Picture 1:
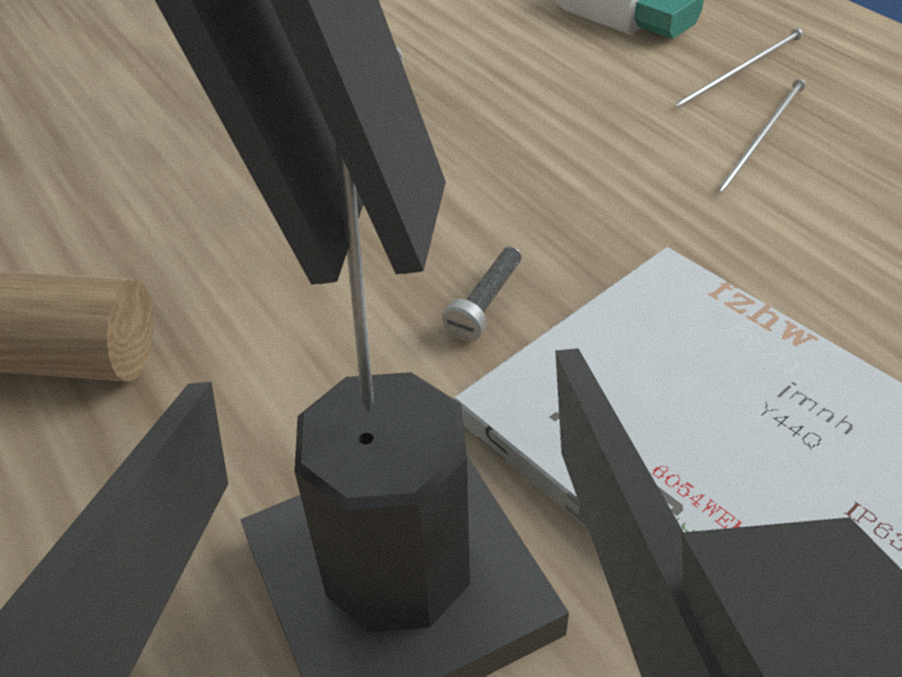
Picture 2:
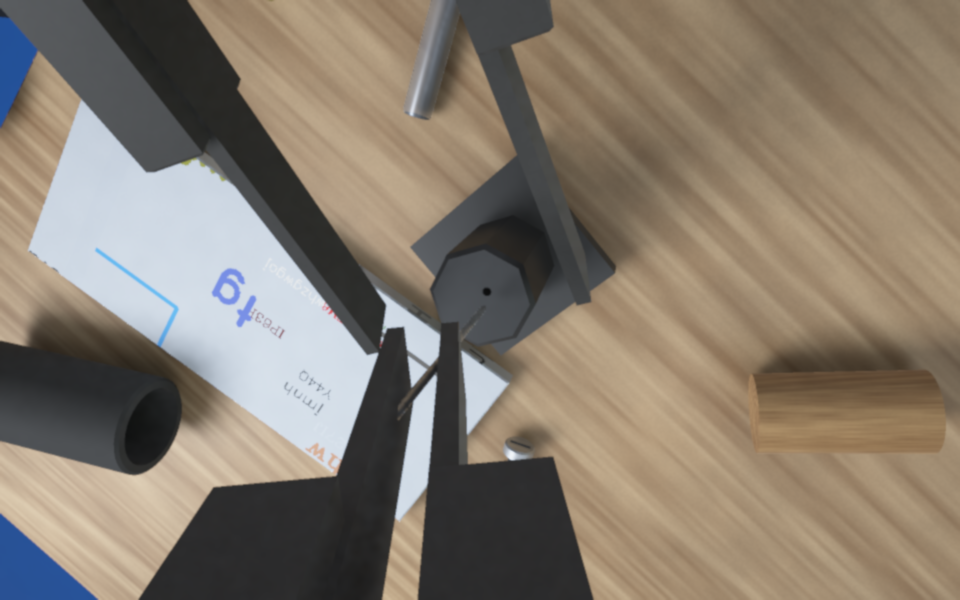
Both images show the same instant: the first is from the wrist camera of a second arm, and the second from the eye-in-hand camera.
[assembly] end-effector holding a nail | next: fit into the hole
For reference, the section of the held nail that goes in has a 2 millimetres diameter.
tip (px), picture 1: (368, 411)
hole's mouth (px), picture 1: (366, 438)
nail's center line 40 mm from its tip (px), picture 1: (350, 219)
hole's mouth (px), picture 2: (486, 291)
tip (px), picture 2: (485, 306)
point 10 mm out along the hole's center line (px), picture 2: (478, 303)
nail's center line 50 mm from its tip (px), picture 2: (422, 382)
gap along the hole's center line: 3.2 mm
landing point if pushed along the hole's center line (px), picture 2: (487, 302)
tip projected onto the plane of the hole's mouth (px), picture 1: (370, 424)
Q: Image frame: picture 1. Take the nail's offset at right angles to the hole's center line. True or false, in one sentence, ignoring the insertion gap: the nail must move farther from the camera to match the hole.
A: False, it must not move farther from the camera.
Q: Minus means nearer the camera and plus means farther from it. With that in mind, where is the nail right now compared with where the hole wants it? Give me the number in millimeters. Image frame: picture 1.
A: +2.9 mm
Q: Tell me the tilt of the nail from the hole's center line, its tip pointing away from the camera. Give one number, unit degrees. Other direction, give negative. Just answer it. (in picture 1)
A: 1
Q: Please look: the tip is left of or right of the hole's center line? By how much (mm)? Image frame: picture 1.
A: right, 1.0 mm
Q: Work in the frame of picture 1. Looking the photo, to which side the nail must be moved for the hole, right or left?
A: Left
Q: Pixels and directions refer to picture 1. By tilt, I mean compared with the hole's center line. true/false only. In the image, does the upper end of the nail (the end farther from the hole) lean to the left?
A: false
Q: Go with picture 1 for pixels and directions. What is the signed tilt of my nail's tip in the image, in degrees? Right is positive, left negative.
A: -2°
